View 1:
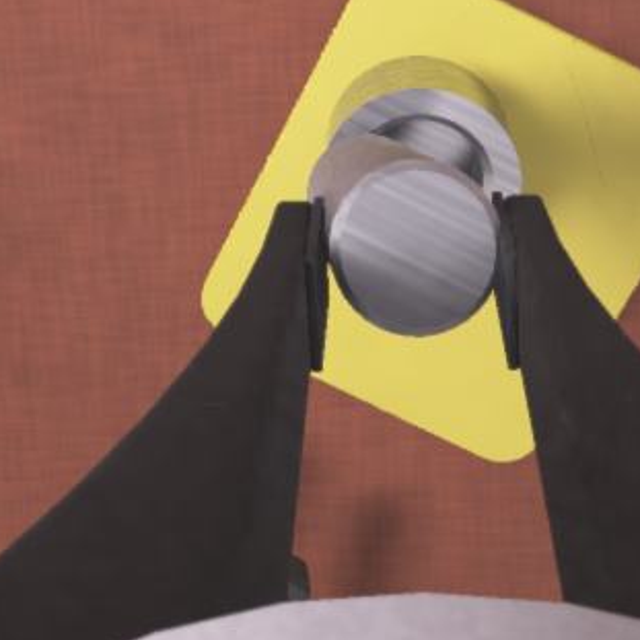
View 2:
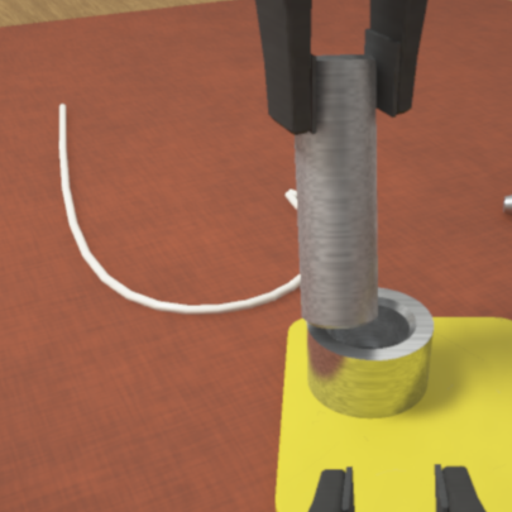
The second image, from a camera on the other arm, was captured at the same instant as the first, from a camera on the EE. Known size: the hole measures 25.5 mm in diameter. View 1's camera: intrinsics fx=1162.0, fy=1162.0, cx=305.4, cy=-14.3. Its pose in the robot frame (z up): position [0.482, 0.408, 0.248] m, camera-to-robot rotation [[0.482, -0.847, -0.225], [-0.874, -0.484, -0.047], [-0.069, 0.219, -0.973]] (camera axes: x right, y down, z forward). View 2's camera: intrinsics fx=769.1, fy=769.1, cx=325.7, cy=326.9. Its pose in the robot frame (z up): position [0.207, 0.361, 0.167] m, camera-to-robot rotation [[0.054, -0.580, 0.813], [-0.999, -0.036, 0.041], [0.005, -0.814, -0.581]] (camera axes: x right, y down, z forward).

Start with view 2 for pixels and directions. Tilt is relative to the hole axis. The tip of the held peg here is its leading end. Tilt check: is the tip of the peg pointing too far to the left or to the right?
right
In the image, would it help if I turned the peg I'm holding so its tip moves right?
No
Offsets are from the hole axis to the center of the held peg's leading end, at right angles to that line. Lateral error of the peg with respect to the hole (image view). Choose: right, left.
Left
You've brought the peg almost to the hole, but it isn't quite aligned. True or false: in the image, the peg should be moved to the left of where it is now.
False
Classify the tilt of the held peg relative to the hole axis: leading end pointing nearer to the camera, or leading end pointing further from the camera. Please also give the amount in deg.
18 deg nearer
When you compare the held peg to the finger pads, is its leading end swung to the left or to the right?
Left
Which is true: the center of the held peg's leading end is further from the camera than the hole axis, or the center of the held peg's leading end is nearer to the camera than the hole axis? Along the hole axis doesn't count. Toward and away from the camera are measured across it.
Nearer
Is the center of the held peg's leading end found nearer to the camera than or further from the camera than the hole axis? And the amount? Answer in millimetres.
6 mm nearer
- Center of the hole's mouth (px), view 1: [420, 183]
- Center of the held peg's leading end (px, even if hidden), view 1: [365, 193]
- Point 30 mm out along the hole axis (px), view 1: [425, 249]
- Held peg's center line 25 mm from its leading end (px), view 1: [378, 206]
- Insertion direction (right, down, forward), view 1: [0.07, -0.22, 0.97]
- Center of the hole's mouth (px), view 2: [369, 321]
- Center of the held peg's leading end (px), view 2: [340, 318]
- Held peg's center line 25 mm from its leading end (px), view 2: [338, 238]
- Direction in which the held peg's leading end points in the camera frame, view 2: [0.03, 0.95, 0.30]
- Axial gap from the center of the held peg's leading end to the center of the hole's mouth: 4 mm
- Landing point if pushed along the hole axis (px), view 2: [339, 330]
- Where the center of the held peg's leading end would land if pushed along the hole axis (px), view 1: [366, 184]
